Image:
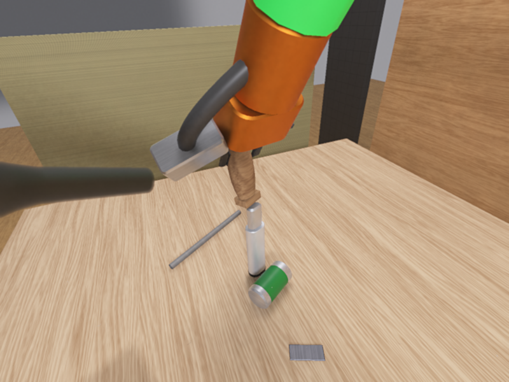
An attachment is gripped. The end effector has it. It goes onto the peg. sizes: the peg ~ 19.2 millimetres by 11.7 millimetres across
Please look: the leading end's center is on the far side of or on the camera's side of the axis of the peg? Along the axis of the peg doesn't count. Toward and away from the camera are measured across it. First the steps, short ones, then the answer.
Leading end at [248, 200], peg at [254, 205]
Gap along the axis ≈ 2.4 mm
Pushed straight on, it lands at [248, 202]
Its miss has a component of 3.2 px away from the camera
Scale that way ≈ 0.52 px/mm
Offset = 3.2 / 0.52 = 6.2 mm
=> Far side

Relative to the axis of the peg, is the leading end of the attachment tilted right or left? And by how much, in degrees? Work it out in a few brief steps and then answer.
Leading end at [248, 200]
50 mm back along its center line: [239, 161]
If it were straight, that would be at [246, 161]
The difference has a component of 6.4 px left
At about 0.96 px/mm, that's 6.4 / 0.96 = 6.7 mm
Its top leans asin(6.7 / 50) = 8° that way, so its leading end points right
=> Right, 8°

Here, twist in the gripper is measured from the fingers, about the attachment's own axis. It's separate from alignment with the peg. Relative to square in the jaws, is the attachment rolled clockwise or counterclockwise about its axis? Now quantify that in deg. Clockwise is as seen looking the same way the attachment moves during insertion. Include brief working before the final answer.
Across its leading end, its midline runs from [240, 206] to [255, 195]
Square in the fingers, that would run from [238, 205] to [257, 196]
So it's rolled about 17° counterclockwise
=> Counterclockwise, 17°
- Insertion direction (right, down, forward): [0.04, 0.83, 0.55]
